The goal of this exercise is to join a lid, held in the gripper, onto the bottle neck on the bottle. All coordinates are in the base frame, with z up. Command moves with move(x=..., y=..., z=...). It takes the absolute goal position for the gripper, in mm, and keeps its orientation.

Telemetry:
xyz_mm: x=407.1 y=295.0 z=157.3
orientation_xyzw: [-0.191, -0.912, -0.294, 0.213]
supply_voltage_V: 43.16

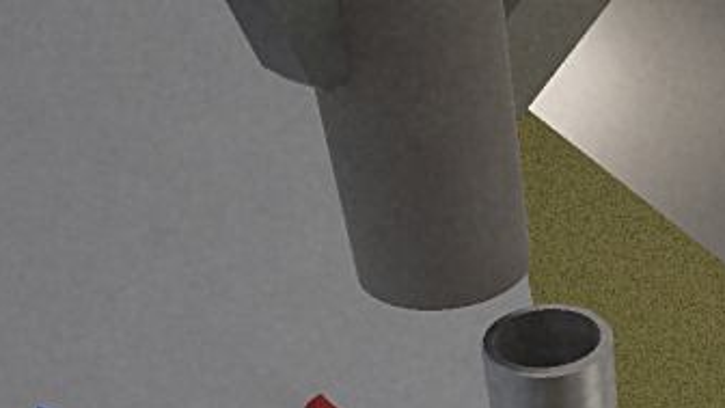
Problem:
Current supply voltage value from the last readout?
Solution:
43.16 V
